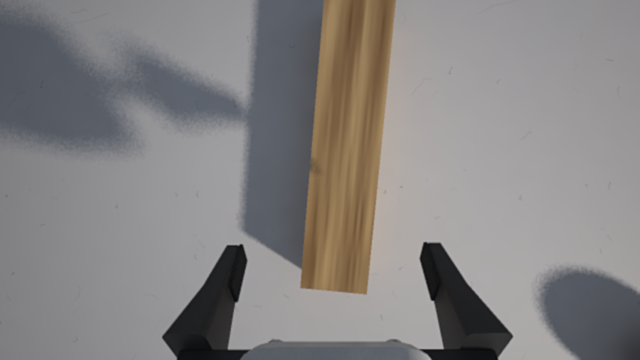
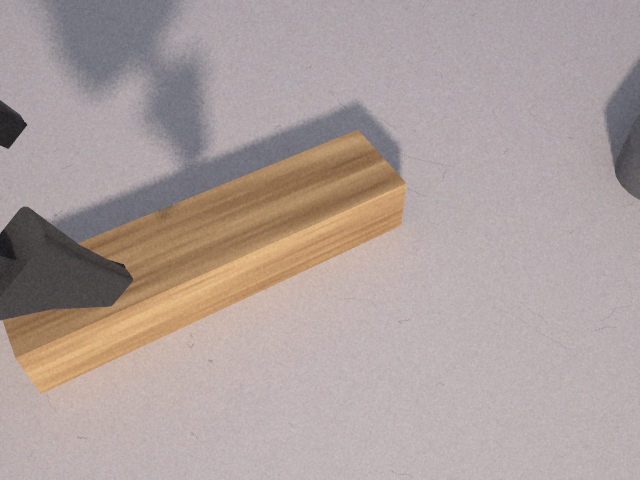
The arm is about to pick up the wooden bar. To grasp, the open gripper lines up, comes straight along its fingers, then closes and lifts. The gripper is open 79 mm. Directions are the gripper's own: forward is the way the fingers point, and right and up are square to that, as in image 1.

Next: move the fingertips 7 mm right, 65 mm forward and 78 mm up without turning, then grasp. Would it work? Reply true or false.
false
